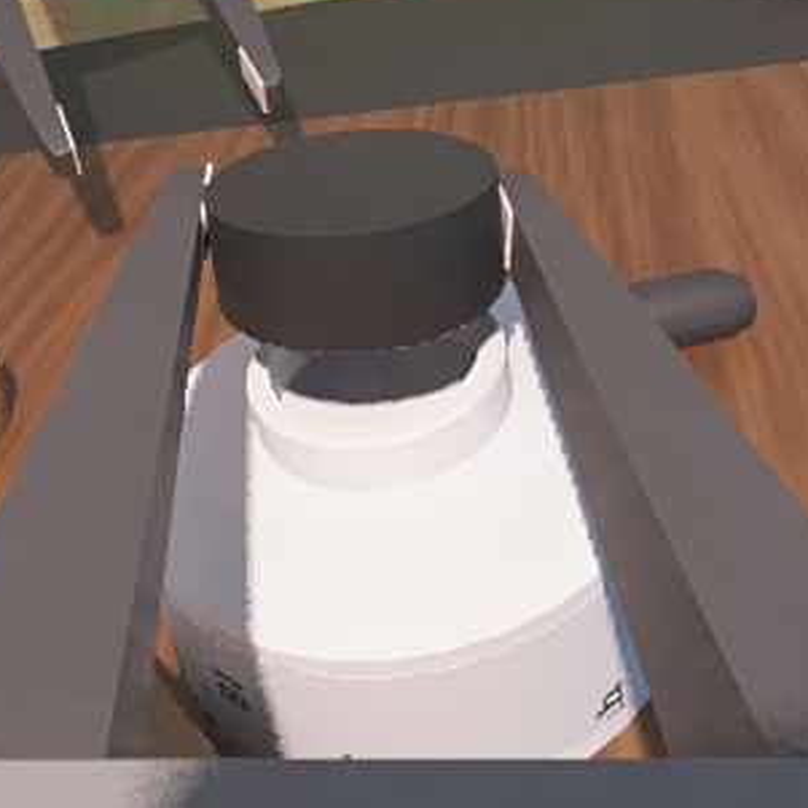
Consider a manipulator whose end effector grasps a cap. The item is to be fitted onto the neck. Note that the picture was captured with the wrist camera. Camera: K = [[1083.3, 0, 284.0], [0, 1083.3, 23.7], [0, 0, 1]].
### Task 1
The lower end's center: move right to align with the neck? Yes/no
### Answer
no
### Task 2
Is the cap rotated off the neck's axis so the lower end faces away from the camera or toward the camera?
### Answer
toward
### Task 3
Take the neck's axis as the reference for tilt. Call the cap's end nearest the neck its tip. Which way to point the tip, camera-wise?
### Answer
Away from the camera.
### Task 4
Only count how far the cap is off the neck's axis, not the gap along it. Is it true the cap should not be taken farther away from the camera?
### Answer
Yes
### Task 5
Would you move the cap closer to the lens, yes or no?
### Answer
Yes
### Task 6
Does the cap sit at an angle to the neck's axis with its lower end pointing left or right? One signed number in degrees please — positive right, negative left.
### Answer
-6
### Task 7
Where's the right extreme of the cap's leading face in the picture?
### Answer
(503, 262)
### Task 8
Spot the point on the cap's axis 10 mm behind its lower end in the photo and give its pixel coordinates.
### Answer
(354, 225)
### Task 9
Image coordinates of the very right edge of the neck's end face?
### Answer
(495, 324)
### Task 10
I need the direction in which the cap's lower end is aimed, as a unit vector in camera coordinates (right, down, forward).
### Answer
[0.12, 0.97, 0.21]
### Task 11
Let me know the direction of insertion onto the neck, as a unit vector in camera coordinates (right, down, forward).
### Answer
[0.22, 0.93, 0.31]
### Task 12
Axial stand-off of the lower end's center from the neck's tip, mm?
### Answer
10.9 mm
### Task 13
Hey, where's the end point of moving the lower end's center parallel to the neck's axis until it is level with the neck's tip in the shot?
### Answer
(373, 335)
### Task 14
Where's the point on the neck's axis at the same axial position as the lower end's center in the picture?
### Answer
(360, 296)
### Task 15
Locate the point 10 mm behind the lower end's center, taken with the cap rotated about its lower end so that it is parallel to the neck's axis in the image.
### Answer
(348, 229)
